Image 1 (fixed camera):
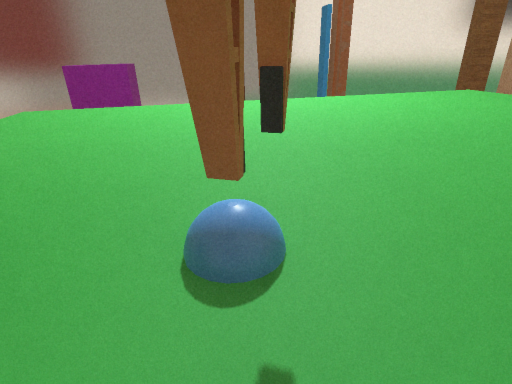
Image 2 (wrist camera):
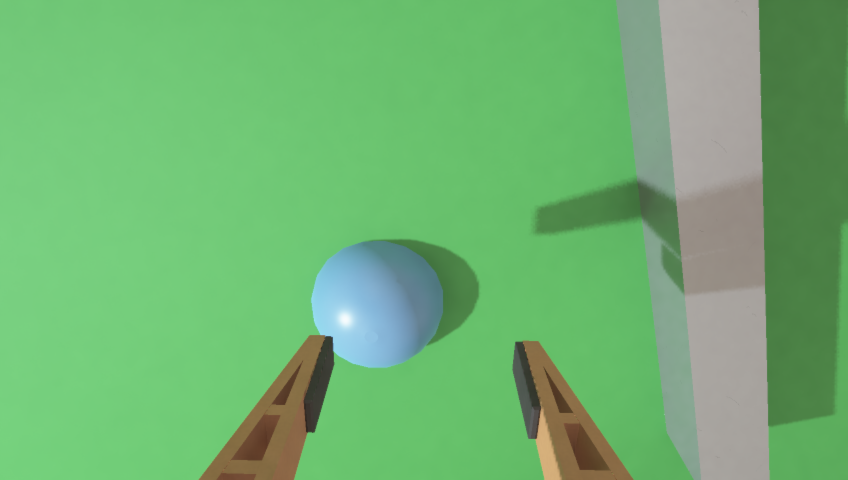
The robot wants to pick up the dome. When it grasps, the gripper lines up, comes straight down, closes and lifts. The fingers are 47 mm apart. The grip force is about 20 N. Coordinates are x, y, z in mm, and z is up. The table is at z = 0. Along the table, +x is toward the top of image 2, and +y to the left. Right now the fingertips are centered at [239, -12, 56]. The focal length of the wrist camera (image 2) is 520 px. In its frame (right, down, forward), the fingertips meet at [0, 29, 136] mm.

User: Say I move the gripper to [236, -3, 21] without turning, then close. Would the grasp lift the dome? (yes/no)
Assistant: no

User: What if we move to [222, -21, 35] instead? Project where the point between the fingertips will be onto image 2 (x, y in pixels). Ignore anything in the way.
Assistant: [453, 361]

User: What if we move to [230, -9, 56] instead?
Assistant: [412, 383]
